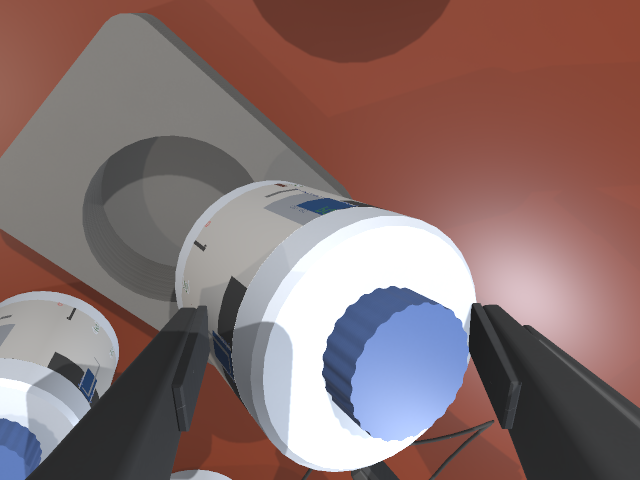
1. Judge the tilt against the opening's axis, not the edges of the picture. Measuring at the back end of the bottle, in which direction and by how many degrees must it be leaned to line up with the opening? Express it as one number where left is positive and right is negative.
+19°
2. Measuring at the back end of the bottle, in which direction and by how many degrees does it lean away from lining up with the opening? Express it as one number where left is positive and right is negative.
-19°
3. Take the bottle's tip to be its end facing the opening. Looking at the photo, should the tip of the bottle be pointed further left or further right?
It should be pointed further right.
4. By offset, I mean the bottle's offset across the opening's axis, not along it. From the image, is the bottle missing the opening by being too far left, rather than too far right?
No
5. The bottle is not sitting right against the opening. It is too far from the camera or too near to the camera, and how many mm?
Too far from the camera, by 2.1 mm.
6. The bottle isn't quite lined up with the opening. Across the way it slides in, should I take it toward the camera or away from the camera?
toward
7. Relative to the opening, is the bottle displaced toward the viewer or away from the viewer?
Away from the viewer
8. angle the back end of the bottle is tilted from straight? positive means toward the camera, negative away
+11°
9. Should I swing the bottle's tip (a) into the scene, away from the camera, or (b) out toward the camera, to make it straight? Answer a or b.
b
